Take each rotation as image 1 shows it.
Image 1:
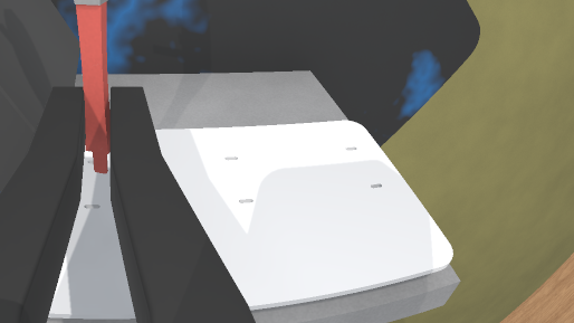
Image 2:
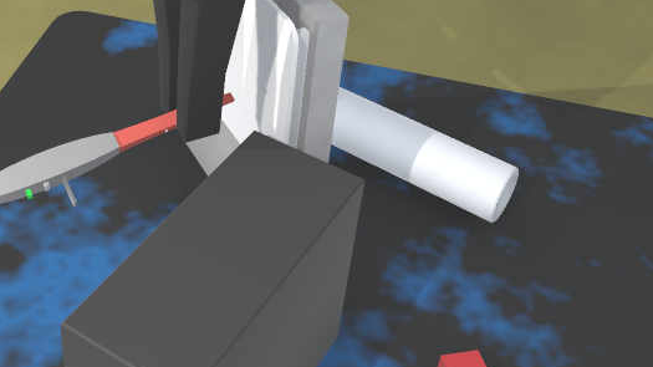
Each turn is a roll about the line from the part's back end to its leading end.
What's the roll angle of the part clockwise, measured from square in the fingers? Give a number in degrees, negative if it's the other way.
21

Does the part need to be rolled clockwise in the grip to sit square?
no
